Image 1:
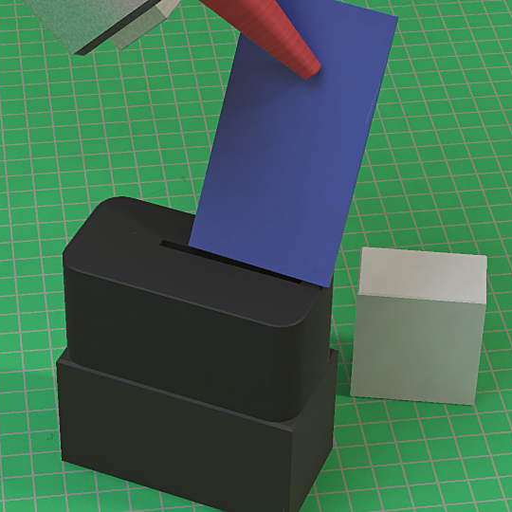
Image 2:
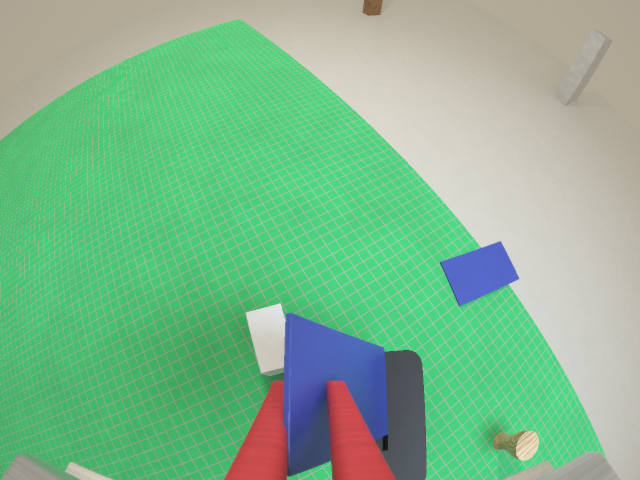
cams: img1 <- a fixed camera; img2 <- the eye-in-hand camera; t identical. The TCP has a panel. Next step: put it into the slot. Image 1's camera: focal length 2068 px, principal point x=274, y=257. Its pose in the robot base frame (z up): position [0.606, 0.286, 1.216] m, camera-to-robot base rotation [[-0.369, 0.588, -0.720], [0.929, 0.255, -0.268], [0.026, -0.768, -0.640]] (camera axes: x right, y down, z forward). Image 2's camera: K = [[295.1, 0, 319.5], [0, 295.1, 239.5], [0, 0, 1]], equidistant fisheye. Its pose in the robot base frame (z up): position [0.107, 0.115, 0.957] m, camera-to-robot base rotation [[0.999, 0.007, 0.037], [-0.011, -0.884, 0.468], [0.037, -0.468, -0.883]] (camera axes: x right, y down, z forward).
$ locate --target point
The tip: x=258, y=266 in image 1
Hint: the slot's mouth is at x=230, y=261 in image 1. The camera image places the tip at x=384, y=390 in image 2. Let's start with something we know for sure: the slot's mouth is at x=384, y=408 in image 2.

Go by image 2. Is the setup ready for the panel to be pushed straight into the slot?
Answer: No. Swing the panel's back end 32 degrees right, pivoting on its tip. Shift the panel 9.4 mm down in the image. Then push it straight in.
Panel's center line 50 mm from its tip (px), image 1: x=297, y=111
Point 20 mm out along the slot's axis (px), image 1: x=231, y=211
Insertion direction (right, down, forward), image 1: [-0.03, 0.77, 0.64]
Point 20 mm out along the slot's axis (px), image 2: x=394, y=410
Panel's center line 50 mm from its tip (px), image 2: x=343, y=393
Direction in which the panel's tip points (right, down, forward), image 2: [0.49, 0.42, 0.76]
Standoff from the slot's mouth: 1.2 mm
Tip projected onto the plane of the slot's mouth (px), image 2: x=383, y=390
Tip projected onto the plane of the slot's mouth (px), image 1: x=258, y=269

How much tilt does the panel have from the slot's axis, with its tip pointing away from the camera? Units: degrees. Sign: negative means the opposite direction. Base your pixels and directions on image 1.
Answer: -29

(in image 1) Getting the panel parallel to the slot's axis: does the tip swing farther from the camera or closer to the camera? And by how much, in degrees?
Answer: Farther, 29 degrees
